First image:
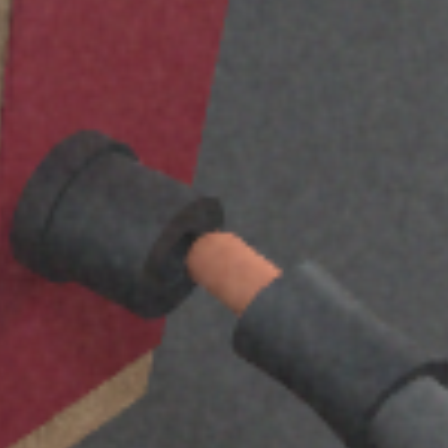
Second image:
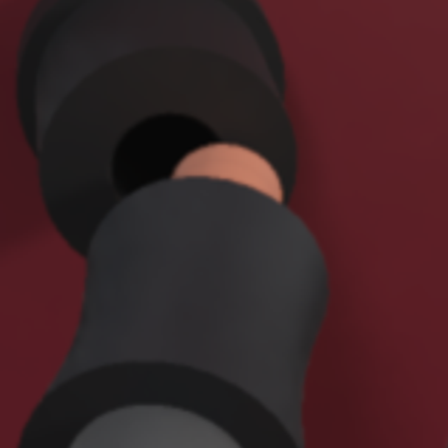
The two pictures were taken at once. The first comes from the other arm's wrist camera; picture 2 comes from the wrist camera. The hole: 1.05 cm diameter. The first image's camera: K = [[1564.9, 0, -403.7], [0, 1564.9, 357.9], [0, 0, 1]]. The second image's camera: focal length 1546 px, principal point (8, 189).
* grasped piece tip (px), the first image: (204, 250)
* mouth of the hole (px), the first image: (180, 259)
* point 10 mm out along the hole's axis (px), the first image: (229, 284)
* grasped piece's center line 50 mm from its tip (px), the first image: (428, 431)
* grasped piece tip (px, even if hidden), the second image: (228, 183)
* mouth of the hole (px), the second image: (167, 169)
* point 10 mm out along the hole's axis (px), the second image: (178, 216)
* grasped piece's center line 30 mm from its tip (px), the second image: (187, 363)
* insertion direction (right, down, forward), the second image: [0.00, -0.42, 0.91]
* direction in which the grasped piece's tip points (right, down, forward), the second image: [0.23, -0.46, 0.86]
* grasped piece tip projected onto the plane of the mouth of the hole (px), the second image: (226, 178)
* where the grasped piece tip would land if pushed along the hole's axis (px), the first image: (199, 247)
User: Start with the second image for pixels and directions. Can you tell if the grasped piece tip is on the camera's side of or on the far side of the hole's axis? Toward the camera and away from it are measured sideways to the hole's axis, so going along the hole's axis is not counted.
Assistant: far side
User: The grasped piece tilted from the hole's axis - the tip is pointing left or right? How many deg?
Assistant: right, 13 degrees
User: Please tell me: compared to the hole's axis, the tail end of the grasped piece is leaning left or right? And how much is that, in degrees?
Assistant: left, 13 degrees
